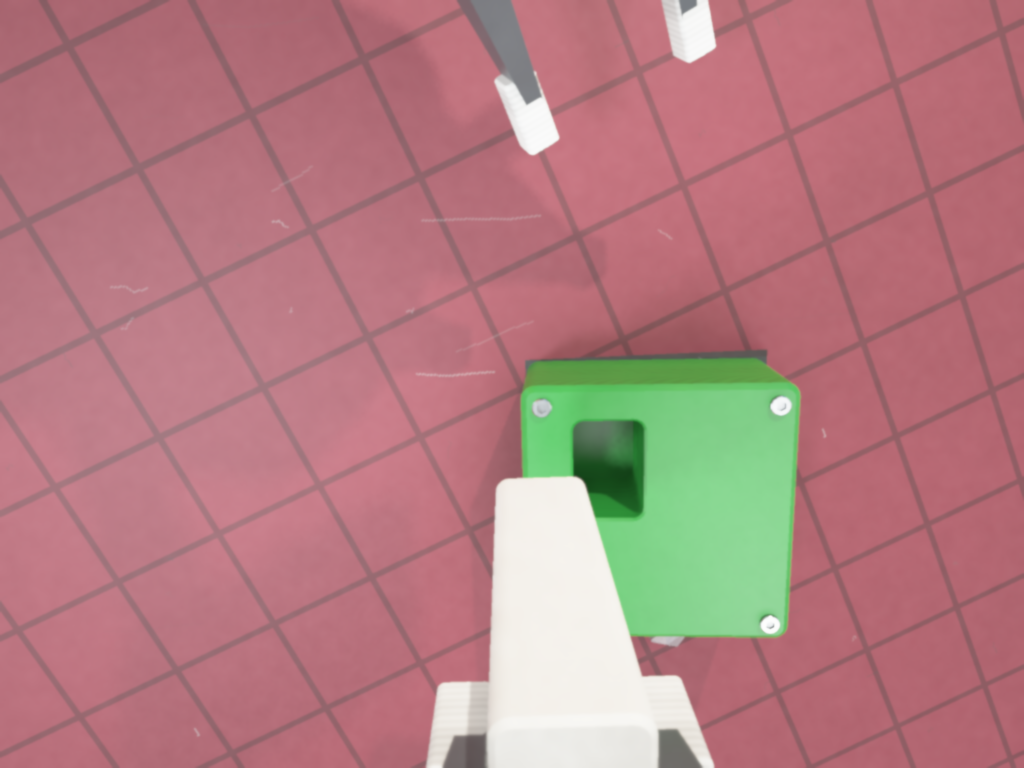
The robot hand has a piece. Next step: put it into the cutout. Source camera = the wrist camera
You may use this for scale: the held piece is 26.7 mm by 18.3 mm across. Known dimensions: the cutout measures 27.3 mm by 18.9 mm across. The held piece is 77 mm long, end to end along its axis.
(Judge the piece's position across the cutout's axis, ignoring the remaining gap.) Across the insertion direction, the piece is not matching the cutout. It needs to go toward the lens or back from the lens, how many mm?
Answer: Back from the lens, 2 mm.
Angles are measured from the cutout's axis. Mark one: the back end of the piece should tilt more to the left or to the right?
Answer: left
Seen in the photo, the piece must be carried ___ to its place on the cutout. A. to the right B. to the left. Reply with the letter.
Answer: A
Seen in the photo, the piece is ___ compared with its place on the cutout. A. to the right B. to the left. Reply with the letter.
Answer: B
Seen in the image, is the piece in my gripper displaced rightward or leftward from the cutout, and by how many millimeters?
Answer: Leftward, 17 mm
